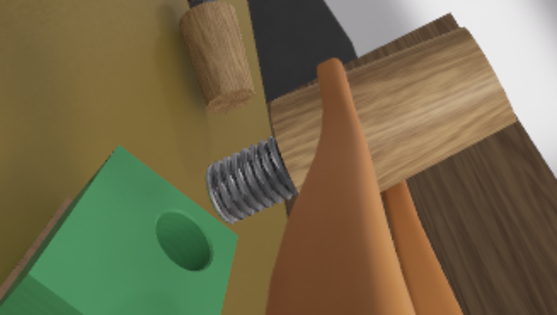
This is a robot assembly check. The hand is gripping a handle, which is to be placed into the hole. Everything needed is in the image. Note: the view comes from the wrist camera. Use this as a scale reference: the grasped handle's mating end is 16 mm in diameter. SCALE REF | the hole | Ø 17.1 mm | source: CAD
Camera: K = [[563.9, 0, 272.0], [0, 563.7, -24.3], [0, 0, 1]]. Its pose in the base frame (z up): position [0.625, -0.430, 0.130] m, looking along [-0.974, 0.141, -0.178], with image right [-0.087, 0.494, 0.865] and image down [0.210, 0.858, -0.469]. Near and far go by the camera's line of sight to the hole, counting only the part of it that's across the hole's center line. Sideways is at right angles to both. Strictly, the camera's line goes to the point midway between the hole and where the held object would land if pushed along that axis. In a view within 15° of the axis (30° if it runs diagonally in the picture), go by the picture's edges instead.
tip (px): [220, 193]
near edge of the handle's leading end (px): [212, 204]
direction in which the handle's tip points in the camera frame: [-0.88, 0.45, 0.15]
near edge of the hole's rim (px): [169, 255]
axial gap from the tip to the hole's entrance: 15.2 mm
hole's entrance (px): [184, 238]
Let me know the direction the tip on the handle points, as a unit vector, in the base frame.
[0.02, -0.03, -1.00]
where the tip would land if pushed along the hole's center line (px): [185, 232]
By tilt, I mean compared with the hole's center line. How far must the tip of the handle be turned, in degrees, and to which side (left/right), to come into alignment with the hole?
22 degrees, right
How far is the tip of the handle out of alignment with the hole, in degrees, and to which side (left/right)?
22 degrees, left
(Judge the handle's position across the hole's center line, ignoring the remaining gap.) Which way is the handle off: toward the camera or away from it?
Away from the camera, 1.7 mm.
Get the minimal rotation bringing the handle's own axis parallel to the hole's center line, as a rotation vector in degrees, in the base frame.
[23, 1, 0]
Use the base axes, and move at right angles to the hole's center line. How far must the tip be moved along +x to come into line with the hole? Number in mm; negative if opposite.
1.9
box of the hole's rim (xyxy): [157, 210, 211, 269]
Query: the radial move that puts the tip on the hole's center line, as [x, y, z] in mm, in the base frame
[1.9, 0.5, 0.2]
